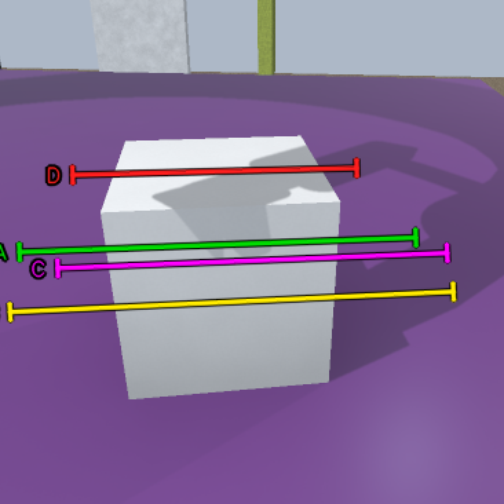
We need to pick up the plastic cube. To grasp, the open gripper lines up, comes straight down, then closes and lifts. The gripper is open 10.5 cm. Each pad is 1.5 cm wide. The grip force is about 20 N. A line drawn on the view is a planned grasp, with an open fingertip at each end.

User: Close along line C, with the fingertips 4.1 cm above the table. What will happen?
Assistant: It's held firmly, and lifts cleanly.
